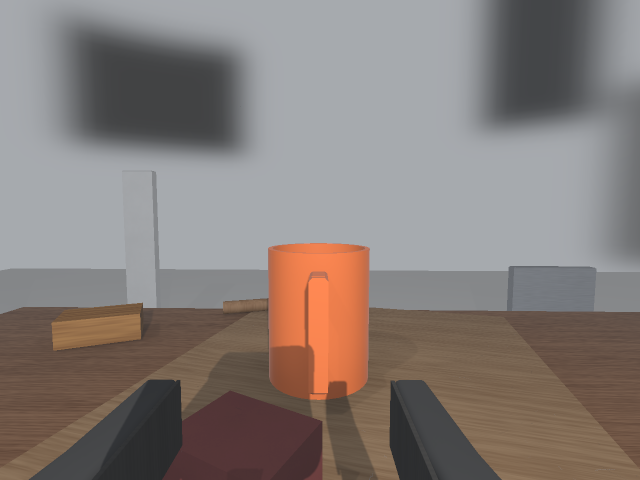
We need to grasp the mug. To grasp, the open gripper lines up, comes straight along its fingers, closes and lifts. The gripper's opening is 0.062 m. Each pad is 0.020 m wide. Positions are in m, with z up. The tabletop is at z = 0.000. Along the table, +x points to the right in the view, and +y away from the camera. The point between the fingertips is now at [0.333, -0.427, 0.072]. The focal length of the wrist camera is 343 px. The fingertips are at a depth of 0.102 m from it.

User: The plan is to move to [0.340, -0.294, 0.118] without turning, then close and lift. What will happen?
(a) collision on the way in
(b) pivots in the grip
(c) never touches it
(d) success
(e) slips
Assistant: c

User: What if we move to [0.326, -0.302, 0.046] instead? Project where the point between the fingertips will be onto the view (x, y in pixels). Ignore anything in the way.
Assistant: [294, 340]

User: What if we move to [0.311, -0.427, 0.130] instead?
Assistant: [205, 216]
